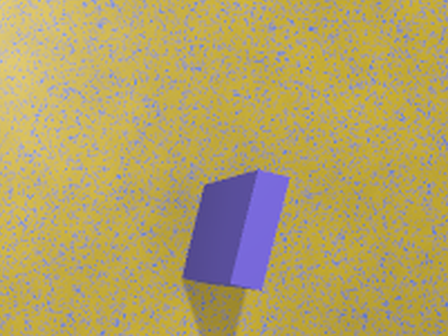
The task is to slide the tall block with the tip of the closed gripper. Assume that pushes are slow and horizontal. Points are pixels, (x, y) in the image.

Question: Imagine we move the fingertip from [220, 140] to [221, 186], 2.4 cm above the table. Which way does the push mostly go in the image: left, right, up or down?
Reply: down

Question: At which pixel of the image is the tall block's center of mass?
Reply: [230, 232]

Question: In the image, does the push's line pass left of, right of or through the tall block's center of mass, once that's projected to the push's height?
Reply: Through it

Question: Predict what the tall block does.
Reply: It slides along with almost no turn.
